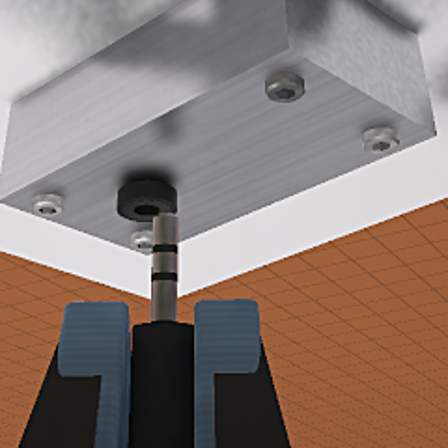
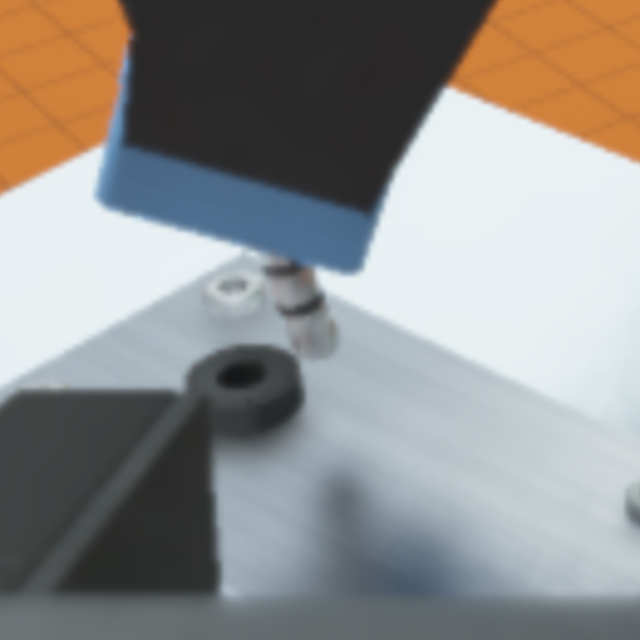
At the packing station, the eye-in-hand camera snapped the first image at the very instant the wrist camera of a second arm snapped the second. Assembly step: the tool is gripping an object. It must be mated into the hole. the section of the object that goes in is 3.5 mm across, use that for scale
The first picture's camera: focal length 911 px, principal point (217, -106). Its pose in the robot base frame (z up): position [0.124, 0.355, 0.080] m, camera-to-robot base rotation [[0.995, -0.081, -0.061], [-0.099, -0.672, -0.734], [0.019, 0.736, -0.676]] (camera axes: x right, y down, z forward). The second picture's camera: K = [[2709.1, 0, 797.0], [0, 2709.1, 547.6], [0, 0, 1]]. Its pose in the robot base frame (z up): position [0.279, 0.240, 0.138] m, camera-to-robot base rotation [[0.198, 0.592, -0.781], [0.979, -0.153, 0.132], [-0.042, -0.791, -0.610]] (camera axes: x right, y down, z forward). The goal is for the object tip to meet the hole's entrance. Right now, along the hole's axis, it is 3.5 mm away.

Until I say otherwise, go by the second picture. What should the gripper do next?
Tilt the object's back end 10 deg right, pivoting on its leading end. Shift the object 6.0 mm left and 4.0 mm away from the camera. Then guide it straight in.
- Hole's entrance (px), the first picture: (146, 210)
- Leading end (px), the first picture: (165, 214)
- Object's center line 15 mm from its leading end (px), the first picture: (163, 335)
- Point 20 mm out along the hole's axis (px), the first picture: (141, 359)
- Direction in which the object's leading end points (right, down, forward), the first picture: [-0.01, -0.84, 0.54]
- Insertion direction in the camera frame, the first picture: [-0.02, -0.74, 0.68]
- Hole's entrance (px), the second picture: (242, 375)
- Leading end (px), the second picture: (320, 350)
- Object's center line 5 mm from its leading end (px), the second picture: (298, 295)
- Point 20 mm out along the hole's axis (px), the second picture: (195, 142)
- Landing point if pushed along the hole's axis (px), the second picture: (327, 390)
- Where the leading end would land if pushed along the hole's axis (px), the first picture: (166, 190)
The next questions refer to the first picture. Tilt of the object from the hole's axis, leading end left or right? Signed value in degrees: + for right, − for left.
0
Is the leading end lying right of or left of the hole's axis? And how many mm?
2.7 mm right
